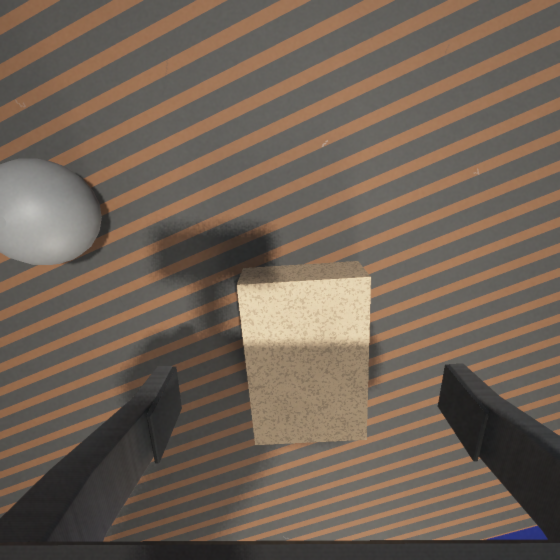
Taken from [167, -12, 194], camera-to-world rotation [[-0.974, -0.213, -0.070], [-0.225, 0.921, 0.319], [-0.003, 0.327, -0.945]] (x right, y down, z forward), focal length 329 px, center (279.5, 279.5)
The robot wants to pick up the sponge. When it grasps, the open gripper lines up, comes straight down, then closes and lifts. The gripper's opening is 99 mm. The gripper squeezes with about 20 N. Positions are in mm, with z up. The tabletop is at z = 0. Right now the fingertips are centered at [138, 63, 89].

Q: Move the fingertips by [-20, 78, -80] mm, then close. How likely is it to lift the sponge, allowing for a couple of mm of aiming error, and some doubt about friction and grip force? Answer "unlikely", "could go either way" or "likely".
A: likely

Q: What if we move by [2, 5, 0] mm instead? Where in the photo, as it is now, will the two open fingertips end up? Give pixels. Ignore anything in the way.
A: [171, 397] and [429, 395]

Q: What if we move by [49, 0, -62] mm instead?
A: [124, 298] and [305, 297]

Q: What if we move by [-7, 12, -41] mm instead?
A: [213, 357] and [407, 356]

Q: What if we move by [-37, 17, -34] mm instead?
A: [268, 386] and [465, 384]

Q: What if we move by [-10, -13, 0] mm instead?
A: [210, 364] and [479, 361]

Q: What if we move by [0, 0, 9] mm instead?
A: [171, 404] and [452, 402]

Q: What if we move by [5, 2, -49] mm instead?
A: [196, 329] and [386, 327]
